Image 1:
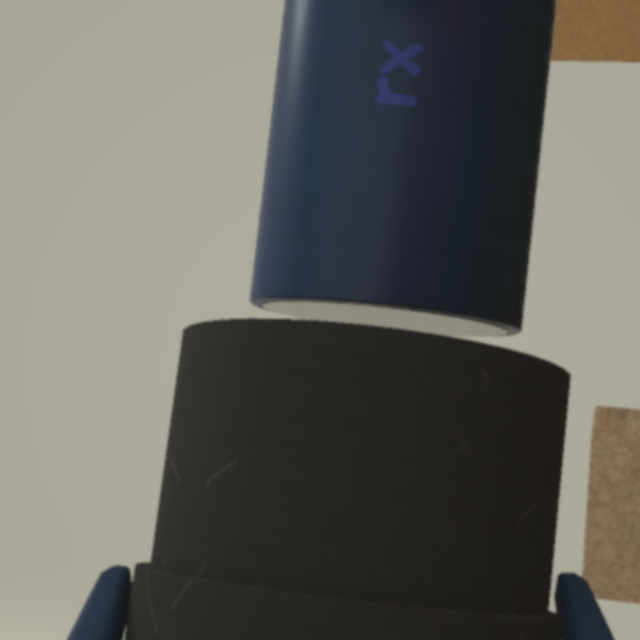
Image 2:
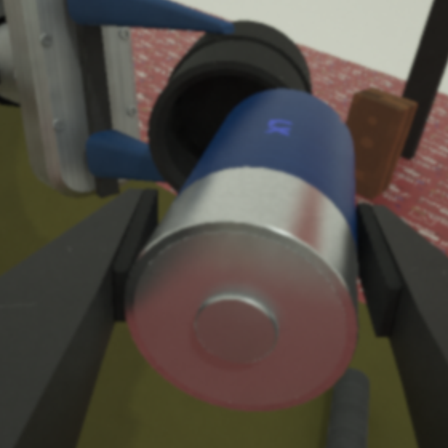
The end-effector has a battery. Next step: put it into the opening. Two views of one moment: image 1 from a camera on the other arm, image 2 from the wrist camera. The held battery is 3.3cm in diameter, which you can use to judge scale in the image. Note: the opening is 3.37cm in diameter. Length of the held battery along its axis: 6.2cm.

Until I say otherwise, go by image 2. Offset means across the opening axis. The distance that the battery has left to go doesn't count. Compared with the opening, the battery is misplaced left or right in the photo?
Right
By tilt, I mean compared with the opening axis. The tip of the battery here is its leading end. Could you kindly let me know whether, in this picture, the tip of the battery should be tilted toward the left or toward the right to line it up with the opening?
The tip should be tilted toward the left.
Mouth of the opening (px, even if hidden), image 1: (375, 359)
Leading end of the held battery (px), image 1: (384, 320)
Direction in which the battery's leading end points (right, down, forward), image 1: [-0.11, 0.99, -0.05]
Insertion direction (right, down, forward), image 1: [-0.12, 0.98, -0.14]
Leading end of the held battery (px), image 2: (284, 154)
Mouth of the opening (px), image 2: (228, 141)
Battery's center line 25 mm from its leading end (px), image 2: (271, 203)
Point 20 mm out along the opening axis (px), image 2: (217, 175)
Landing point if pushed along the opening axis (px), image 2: (285, 143)
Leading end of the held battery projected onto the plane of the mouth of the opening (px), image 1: (378, 376)
